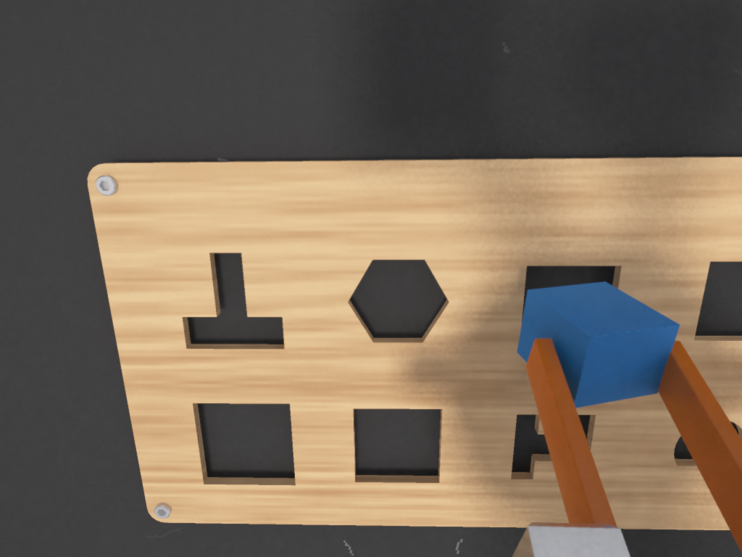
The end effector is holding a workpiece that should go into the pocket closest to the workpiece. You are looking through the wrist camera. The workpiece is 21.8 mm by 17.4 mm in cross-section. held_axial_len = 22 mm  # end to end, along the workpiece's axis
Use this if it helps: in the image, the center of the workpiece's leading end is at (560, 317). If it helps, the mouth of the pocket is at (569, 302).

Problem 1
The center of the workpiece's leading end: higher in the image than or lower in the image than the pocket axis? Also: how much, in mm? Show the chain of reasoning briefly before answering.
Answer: Leading end at (560, 317), pocket at (569, 302)
Gap along the axis ≈ 11.5 mm
Pushed straight in, it lands at (545, 301)
Its miss has a component of 0.4 px up in the image
Scale that way ≈ 3.48 px/mm
Offset = 0.4 / 3.48 = 0.1 mm
So: 0.1 mm higher

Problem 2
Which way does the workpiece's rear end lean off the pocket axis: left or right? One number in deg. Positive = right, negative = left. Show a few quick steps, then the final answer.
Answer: Leading end at (560, 317)
20 mm back along its center line: (618, 361)
If it were straight, that would be at (594, 352)
The difference has a component of 27.4 px right
At about 4.81 px/mm, that's 27.4 / 4.81 = 5.7 mm
Its rear end leans asin(5.7 / 20) = 17° that way, so its leading end points left
So: +17

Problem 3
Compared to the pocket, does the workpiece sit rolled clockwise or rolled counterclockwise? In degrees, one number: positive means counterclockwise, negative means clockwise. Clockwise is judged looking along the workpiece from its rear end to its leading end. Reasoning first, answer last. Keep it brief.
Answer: Across its leading end, its midline runs from (554, 347) to (567, 285)
Matched to the pocket, that would run from (554, 346) to (566, 285)
So it's rolled about 1° clockwise
So: -1

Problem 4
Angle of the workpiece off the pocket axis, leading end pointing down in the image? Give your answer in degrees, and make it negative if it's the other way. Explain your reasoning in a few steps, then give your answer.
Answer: Leading end at (560, 317)
20 mm back along its center line: (618, 361)
If it were straight, that would be at (594, 352)
The difference has a component of 10.6 px down in the image
At about 4.37 px/mm, that's 10.6 / 4.37 = 2.4 mm
Its rear end leans asin(2.4 / 20) = 7° that way, so its leading end points up in the image
So: -7
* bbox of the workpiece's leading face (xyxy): [516, 281, 605, 352]
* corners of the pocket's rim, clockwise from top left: (526, 265), (621, 265), (610, 336), (520, 336)
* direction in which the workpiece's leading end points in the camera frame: [-0.26, -0.40, 0.88]
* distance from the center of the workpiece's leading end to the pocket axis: 6.5 mm
